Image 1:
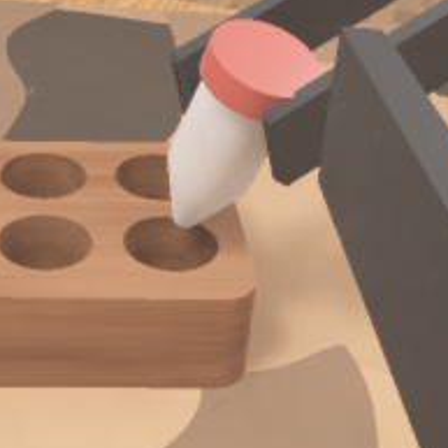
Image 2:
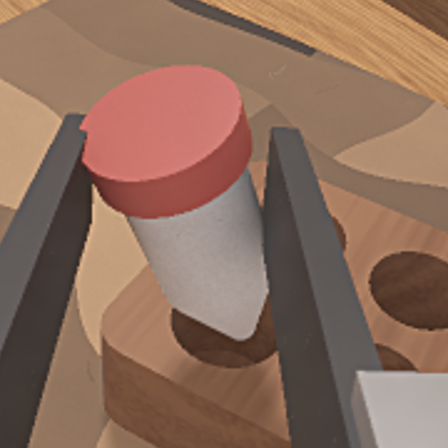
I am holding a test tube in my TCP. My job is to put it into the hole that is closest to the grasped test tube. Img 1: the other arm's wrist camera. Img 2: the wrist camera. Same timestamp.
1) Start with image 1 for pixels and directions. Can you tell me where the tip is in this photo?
(183, 219)
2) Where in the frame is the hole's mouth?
(170, 242)
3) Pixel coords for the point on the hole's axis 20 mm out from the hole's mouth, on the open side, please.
(175, 182)
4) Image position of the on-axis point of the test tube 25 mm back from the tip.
(213, 159)
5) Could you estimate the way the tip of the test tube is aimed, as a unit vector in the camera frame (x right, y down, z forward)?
[-0.27, 0.72, 0.64]
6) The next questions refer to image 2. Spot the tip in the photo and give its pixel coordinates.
(241, 328)
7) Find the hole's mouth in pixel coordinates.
(228, 321)
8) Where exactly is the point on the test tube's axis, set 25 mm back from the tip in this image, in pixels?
(213, 258)
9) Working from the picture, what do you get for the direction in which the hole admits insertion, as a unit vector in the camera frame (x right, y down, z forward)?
[-0.05, 0.77, 0.63]
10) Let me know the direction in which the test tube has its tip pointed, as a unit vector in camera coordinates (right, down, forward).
[0.29, 0.70, 0.66]
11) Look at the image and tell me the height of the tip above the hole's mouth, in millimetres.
4.5
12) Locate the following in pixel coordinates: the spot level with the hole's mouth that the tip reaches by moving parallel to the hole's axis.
(239, 341)
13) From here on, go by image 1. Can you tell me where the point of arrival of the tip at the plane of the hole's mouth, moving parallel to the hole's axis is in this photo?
(181, 233)
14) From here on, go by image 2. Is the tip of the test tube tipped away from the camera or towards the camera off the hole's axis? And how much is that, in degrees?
7.5° away
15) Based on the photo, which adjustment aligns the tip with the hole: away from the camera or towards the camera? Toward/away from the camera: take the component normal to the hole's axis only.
Away
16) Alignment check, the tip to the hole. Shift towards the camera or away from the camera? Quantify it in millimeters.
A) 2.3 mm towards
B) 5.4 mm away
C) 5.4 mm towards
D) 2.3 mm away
B
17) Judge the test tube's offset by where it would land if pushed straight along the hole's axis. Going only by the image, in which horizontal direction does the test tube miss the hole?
Rightward
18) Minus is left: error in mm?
3.2 mm
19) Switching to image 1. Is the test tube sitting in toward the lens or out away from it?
out
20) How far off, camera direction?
5.5 mm too far from the camera.
